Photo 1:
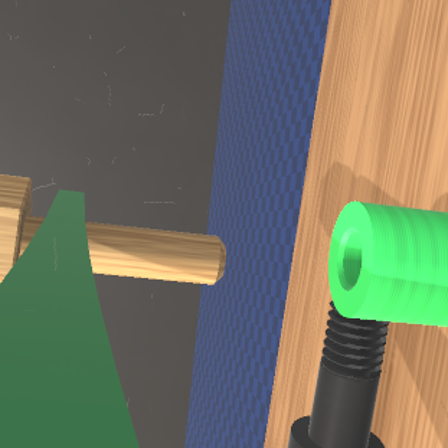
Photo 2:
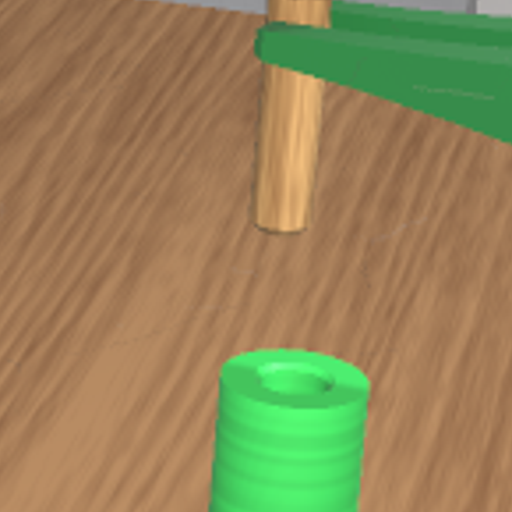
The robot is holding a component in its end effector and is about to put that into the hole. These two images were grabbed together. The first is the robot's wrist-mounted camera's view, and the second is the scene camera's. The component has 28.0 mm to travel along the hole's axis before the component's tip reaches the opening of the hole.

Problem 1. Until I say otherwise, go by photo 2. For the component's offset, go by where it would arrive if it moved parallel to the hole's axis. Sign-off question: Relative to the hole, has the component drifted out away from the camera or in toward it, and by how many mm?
In toward the camera, 3.9 mm
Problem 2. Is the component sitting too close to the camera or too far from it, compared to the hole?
Too close
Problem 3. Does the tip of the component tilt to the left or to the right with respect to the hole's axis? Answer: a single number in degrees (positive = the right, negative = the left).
0
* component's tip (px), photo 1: (222, 260)
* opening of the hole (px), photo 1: (349, 258)
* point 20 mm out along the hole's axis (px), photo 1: (263, 249)
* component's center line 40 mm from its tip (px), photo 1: (42, 242)
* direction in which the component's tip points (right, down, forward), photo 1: [0.98, 0.12, 0.16]
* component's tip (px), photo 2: (279, 228)
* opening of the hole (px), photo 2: (294, 378)
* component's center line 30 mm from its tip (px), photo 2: (294, 59)
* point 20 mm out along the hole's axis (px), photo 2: (304, 268)
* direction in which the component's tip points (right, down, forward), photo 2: [-0.08, 0.98, 0.16]
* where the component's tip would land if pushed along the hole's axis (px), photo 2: (266, 384)
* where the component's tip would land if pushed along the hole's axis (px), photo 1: (339, 273)
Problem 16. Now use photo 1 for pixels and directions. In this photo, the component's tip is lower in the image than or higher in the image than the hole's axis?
lower
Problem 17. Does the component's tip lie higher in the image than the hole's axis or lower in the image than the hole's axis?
lower
